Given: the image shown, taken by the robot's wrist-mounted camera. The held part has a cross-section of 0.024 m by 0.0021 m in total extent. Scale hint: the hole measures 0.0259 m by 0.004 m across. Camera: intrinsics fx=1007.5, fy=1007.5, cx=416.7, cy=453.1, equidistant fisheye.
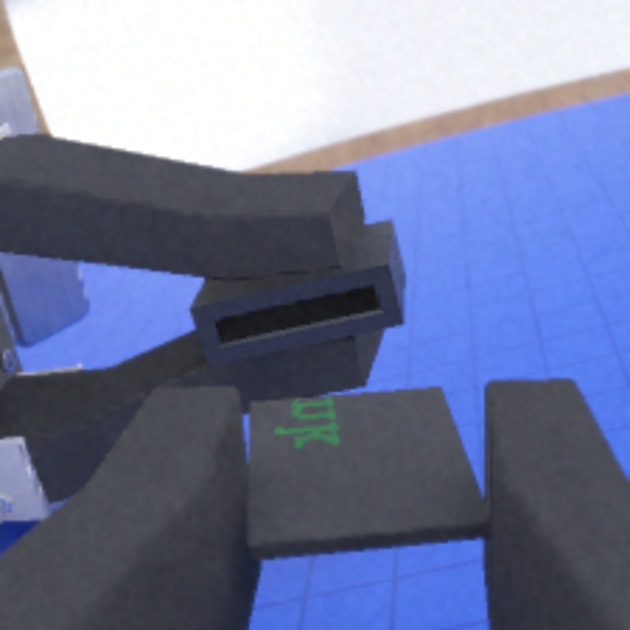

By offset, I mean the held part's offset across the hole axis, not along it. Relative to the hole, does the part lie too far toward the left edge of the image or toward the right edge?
It lies too far toward the right edge.
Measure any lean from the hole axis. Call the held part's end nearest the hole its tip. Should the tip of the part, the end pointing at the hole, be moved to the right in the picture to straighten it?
Yes
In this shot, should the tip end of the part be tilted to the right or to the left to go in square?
It should be tilted to the right.
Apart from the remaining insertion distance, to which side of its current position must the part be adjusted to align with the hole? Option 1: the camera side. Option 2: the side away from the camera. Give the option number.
2
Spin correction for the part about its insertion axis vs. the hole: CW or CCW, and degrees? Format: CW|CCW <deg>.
CCW 11
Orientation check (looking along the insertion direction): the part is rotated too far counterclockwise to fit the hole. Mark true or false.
False
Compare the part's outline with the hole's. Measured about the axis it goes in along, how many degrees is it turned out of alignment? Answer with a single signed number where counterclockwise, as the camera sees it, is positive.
-11 degrees
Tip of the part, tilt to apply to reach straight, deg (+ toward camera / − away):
4°
